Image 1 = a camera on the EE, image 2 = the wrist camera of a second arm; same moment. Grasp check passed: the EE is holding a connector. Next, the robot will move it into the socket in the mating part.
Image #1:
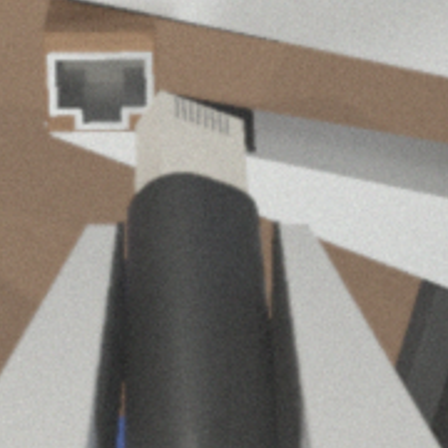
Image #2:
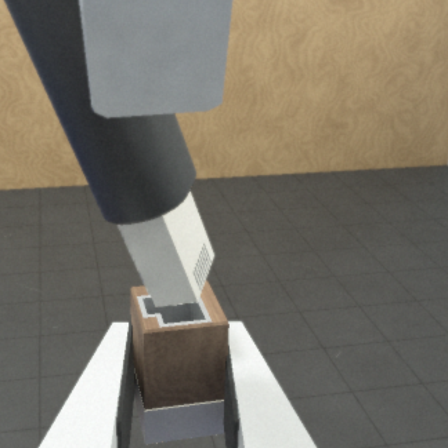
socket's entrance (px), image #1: (100, 83)
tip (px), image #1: (188, 121)
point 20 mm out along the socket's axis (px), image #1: (95, 147)
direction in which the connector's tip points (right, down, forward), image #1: [-0.04, -0.66, 0.75]
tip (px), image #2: (186, 281)
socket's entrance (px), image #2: (177, 303)
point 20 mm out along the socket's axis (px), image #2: (178, 195)
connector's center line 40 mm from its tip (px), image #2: (80, 22)
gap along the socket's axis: 10.6 mm
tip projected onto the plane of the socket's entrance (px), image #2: (185, 340)
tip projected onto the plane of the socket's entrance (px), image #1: (186, 89)
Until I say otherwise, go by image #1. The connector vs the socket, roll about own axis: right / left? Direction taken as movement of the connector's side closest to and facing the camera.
right
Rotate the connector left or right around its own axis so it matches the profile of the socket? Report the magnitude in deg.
left, 27°
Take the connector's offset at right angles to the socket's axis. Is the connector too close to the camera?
No.
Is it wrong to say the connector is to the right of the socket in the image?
No
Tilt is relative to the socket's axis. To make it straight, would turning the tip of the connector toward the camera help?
No
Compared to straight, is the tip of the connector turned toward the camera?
Yes
